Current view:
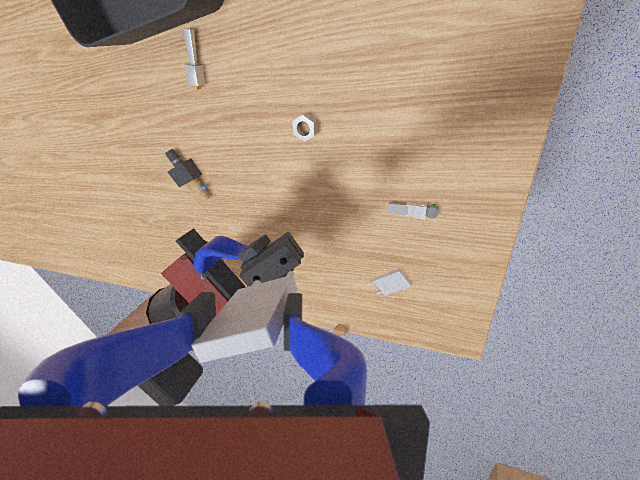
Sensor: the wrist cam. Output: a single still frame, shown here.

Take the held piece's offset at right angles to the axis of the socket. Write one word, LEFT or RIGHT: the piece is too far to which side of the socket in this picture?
RIGHT

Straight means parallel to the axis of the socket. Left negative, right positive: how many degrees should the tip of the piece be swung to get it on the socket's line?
-9°

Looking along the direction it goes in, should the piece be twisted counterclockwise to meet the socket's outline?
Yes.

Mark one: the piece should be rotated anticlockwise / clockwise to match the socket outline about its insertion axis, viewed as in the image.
anticlockwise

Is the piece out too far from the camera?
No

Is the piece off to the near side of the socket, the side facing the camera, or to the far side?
near

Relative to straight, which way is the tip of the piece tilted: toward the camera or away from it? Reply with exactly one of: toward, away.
toward

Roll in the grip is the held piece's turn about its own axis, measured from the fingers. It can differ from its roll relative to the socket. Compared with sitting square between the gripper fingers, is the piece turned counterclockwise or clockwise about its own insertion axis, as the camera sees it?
Counterclockwise

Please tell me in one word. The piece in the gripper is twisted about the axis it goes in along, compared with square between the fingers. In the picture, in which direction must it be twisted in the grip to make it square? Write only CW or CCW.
CW

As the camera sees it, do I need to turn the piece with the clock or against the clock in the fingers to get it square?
with
